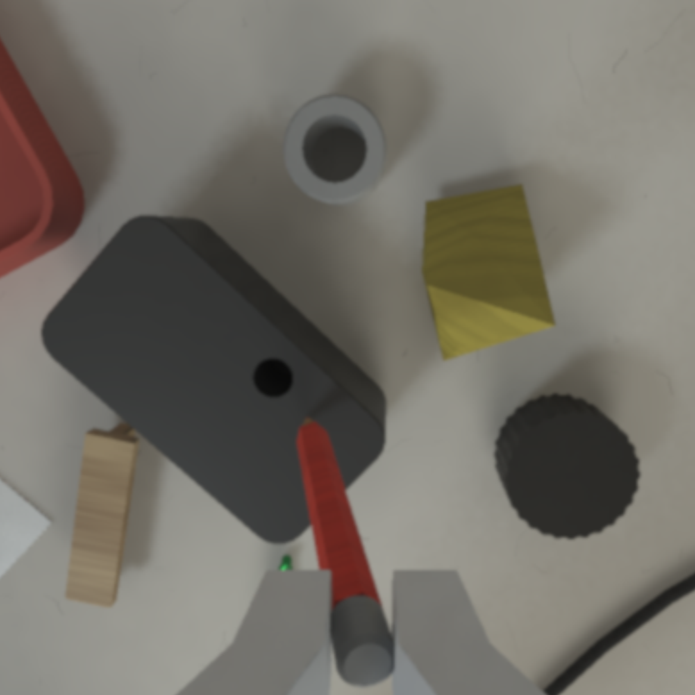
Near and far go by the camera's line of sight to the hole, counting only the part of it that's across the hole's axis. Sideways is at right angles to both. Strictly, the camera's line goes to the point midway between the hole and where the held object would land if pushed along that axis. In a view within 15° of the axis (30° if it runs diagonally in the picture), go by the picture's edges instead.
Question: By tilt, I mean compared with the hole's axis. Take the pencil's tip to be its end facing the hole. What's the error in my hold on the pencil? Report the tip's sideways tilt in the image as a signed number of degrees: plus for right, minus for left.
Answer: -10°
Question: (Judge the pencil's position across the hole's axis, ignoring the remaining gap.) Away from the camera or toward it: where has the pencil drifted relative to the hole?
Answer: Away from it
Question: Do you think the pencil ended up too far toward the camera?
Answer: No
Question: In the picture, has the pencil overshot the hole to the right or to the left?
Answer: It has overshot to the right.
